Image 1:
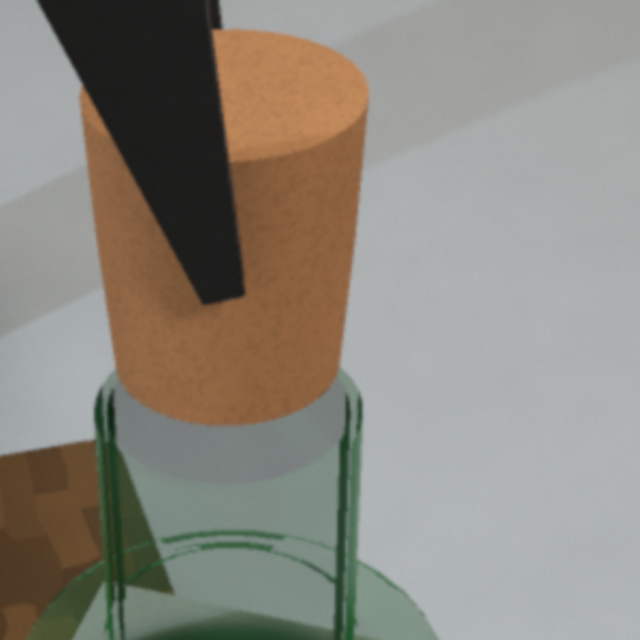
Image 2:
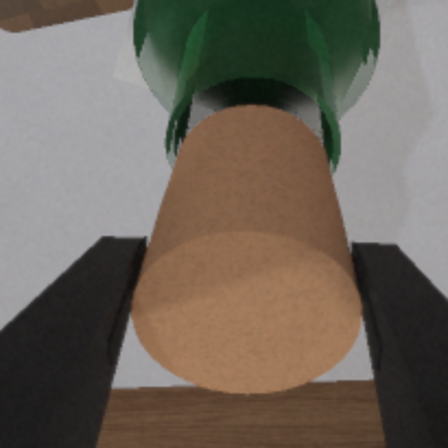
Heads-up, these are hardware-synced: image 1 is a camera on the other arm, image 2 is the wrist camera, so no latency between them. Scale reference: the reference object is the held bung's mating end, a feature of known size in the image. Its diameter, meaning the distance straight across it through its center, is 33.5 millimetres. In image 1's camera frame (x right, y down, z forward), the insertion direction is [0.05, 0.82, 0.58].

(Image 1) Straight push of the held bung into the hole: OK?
Yes. It's lined up and straight, so push it straight in.

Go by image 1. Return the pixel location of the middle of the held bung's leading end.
[227, 357]

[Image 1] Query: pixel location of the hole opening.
[227, 406]

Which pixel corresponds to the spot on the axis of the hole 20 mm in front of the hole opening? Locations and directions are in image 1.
[226, 285]

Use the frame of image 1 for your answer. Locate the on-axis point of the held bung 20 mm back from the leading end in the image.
[225, 231]

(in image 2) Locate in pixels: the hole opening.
[253, 148]

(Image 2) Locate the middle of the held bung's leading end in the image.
[252, 171]

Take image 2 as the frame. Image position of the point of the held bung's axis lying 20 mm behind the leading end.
[250, 235]

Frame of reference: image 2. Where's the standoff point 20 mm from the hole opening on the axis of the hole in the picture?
[251, 206]

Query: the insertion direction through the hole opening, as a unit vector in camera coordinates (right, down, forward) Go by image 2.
[0.00, -0.56, 0.83]

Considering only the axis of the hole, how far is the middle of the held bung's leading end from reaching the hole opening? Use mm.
8 mm

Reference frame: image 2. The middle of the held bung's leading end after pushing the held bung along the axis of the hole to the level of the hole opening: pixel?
[253, 148]

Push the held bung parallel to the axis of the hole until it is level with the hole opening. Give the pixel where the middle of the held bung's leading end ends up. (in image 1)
[227, 407]
